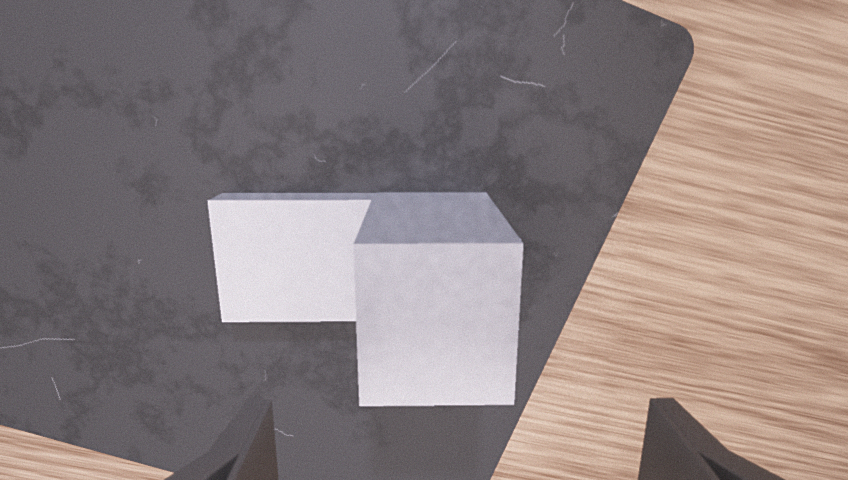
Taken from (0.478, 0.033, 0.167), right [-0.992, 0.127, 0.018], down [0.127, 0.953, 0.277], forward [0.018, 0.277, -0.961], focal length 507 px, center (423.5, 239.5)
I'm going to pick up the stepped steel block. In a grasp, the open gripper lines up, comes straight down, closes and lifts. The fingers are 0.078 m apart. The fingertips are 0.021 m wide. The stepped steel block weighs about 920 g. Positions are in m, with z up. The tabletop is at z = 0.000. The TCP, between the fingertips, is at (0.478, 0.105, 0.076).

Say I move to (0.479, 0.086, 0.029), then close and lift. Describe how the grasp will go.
It's held firmly, and lifts cleanly.
